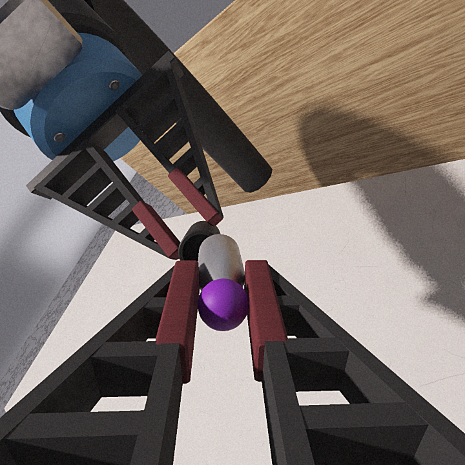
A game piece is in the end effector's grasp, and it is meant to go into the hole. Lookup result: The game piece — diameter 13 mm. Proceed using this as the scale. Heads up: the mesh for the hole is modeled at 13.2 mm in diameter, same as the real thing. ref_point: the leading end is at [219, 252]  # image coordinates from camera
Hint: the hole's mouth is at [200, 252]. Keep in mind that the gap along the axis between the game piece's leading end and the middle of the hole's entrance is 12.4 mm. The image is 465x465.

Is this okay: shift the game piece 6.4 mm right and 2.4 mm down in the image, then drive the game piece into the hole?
No. That move goes the wrong way. Swing the game piece's rear end 12° up in the image, pivoting on its leading end. Shift the game piece 6.4 mm left and 2.4 mm down in the image. Then guide it straight in.
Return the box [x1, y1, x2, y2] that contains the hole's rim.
[182, 234, 219, 270]
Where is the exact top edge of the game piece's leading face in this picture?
[219, 235]
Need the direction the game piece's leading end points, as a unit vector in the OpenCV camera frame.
[-0.08, -0.33, 0.94]
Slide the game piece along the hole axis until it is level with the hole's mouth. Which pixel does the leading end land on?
[218, 245]
